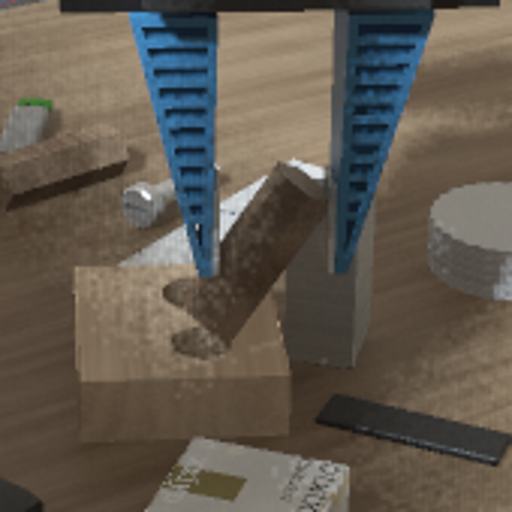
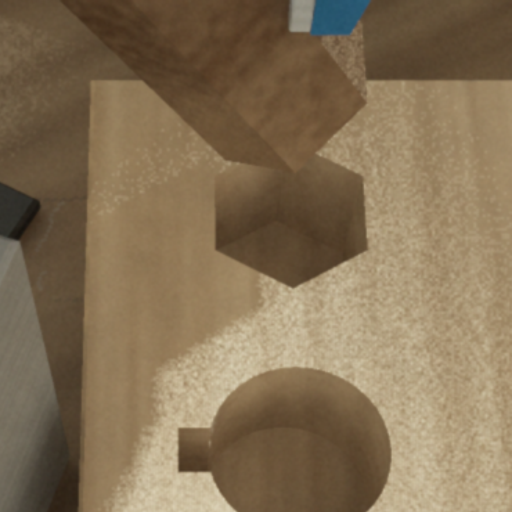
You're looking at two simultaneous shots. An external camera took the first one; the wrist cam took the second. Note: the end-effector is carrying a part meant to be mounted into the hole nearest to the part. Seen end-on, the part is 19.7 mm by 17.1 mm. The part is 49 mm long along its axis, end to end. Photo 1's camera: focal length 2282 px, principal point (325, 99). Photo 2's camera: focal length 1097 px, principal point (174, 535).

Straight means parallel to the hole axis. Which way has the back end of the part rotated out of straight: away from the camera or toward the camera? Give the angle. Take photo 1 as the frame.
Away from the camera, 5.9°
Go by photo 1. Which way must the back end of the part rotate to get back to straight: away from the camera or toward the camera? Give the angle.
Toward the camera, 5.9°
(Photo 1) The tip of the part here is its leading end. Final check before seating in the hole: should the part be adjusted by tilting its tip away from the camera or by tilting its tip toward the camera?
It should be adjusted by tilting its tip 5.9° away from the camera.
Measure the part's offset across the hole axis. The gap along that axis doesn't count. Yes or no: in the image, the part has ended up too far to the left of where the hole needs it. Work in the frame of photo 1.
No
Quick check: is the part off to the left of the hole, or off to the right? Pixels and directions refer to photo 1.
It's off to the right.
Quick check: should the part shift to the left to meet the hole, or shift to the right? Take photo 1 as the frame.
It should shift to the left.
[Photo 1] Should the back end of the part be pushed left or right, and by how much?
Left, 33.3°
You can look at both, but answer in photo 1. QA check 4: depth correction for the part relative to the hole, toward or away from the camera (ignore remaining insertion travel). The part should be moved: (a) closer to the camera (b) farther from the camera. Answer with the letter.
b
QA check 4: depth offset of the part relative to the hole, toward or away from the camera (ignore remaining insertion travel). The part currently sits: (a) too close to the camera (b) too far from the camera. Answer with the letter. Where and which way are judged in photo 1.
a
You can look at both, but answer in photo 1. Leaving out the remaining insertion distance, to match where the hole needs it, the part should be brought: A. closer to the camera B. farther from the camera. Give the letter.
B
